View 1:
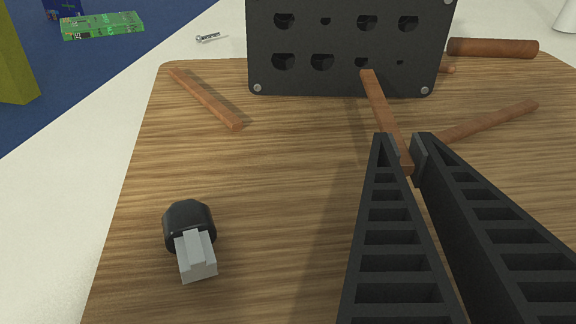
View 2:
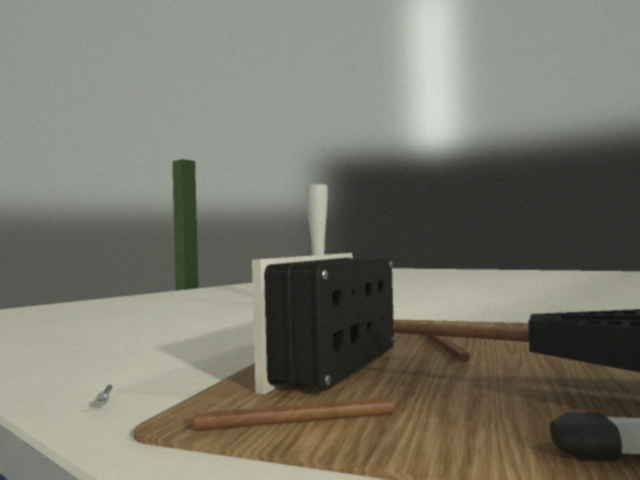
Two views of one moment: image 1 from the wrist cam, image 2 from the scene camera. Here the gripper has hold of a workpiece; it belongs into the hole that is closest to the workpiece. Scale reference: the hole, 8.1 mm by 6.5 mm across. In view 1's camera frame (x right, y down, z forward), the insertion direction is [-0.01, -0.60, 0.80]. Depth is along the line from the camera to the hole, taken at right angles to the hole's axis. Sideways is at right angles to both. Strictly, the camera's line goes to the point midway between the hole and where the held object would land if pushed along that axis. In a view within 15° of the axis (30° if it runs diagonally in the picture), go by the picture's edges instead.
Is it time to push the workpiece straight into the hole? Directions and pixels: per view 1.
Yes. It's lined up and straight, so guide it straight in.

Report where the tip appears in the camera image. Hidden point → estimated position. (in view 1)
(366, 72)

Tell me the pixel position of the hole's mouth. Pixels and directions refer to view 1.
(361, 61)

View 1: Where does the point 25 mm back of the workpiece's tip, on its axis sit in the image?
(375, 94)

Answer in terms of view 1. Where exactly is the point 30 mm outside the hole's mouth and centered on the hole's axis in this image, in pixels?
(371, 84)

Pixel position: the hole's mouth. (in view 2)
(369, 325)

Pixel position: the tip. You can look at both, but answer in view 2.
(394, 326)

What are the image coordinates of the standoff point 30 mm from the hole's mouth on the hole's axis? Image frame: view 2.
(418, 328)

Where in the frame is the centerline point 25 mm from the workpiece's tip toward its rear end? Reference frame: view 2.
(436, 329)

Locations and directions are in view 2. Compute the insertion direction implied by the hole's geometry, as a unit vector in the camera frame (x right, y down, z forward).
[-0.89, 0.03, 0.46]

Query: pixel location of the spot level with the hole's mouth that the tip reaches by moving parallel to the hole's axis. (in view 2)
(369, 324)

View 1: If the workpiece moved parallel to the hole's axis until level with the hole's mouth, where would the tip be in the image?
(361, 61)

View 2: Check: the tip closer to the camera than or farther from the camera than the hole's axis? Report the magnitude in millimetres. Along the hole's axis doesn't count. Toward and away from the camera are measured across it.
0.0 mm
